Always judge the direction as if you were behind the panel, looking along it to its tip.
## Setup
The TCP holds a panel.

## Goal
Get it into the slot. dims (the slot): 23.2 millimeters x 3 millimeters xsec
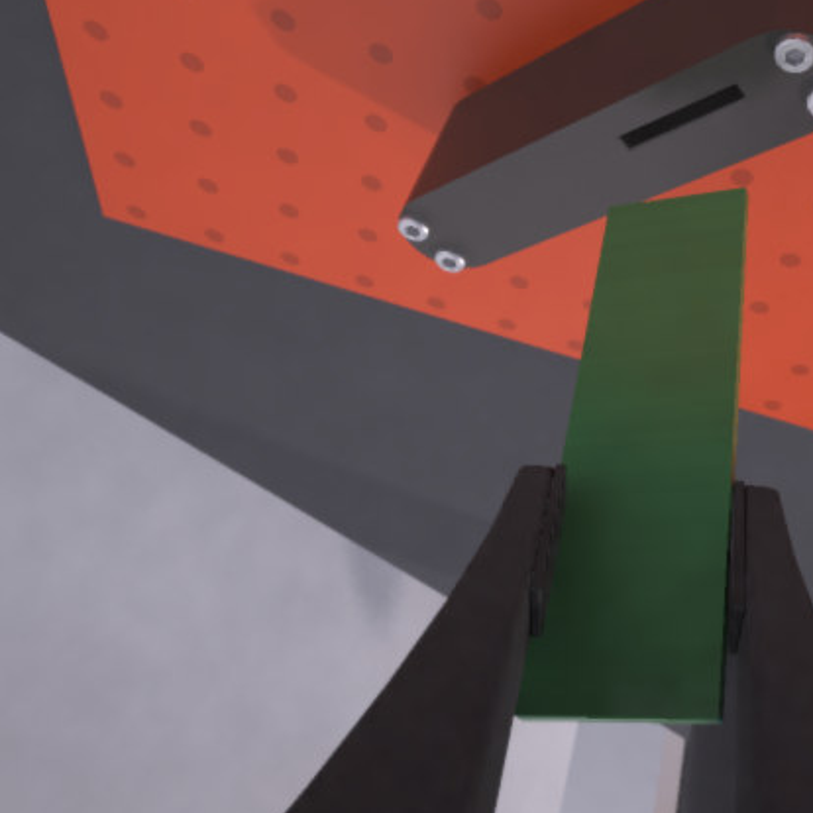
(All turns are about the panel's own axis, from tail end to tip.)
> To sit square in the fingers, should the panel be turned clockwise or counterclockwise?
clockwise

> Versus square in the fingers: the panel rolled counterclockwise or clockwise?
counterclockwise
